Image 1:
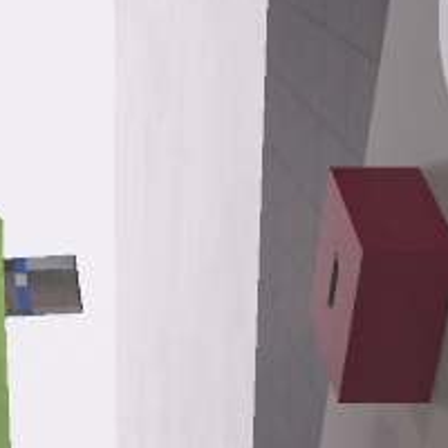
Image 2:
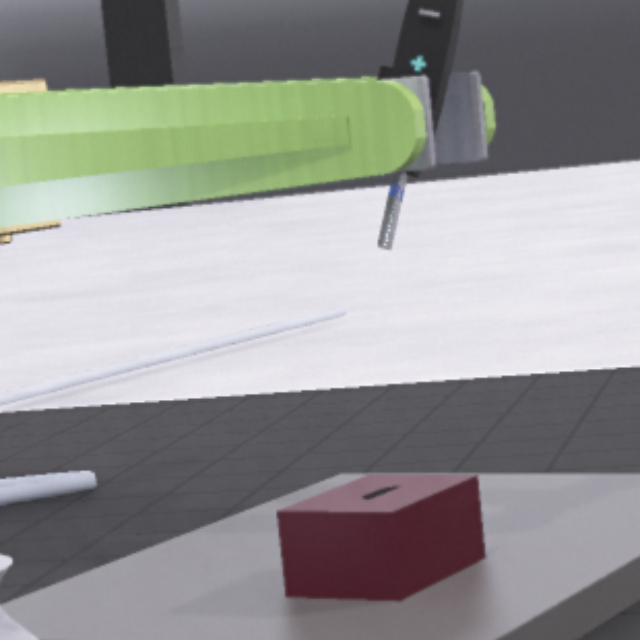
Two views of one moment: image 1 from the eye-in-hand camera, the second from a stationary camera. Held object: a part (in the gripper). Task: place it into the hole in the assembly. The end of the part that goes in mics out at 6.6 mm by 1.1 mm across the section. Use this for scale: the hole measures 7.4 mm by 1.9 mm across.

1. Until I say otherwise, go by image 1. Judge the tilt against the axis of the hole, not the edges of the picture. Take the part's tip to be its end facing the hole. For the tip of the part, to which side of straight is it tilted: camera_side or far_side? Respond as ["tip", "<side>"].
["tip", "camera_side"]
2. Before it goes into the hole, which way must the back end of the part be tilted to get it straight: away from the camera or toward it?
The back end must be tilted 19° toward the camera.
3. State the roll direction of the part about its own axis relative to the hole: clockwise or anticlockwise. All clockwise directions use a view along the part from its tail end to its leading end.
anticlockwise
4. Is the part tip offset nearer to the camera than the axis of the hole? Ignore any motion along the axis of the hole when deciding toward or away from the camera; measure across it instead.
no
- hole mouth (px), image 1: (333, 283)
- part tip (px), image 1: (78, 285)
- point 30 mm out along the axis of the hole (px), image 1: (50, 284)
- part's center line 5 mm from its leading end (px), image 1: (34, 287)
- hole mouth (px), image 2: (379, 492)
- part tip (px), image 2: (383, 248)
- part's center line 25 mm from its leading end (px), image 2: (431, 26)
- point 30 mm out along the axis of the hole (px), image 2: (352, 223)
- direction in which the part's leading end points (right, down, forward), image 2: [-0.21, 0.98, -0.02]
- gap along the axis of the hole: 26.9 mm
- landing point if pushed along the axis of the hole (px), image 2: (407, 488)
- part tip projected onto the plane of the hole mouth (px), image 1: (326, 284)
